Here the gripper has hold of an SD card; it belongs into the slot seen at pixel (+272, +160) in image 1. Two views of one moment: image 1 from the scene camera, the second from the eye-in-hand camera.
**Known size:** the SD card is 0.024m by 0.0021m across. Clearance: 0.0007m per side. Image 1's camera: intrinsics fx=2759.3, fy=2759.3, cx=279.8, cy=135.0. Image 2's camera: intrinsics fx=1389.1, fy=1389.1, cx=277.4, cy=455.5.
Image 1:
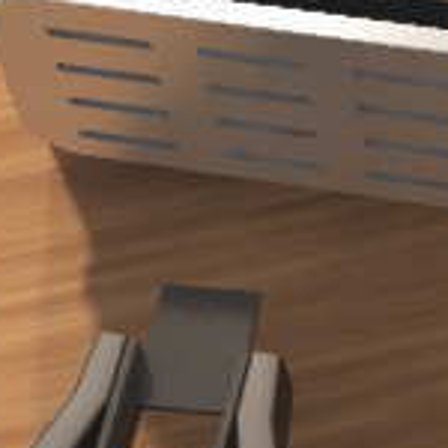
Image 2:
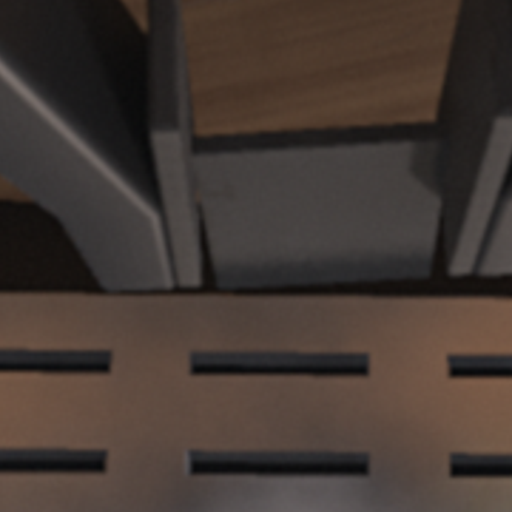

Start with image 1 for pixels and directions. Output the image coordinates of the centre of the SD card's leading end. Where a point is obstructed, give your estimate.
[212, 289]
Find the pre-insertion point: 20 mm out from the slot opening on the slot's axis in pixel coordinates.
[253, 231]
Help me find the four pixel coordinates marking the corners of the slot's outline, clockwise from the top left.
[220, 149], [322, 164], [324, 172], [222, 157]
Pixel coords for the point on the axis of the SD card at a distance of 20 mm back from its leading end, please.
[195, 364]
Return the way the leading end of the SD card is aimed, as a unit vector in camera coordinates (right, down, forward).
[0.19, -0.84, 0.51]
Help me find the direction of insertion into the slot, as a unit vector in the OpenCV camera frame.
[0.23, -0.83, 0.50]
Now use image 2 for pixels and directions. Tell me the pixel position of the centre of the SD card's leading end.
[323, 275]
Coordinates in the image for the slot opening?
[279, 363]
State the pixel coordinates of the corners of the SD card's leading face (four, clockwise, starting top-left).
[218, 272], [427, 260], [428, 277], [218, 289]
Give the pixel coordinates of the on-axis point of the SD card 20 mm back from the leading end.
[321, 195]
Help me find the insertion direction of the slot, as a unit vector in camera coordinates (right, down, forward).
[0.00, 0.26, 0.96]
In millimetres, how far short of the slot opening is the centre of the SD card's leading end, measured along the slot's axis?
38.5 mm
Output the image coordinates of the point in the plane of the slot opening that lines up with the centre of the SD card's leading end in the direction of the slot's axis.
[314, 381]
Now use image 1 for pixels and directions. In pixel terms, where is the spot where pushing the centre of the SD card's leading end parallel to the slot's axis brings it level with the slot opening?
[251, 152]
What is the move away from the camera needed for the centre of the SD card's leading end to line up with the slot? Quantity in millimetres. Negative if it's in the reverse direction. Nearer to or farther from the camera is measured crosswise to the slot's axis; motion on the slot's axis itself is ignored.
1.2
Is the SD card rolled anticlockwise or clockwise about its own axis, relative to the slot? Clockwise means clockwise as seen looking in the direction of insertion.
anticlockwise
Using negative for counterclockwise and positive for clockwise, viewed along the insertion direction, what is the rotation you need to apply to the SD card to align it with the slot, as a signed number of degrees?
+3°
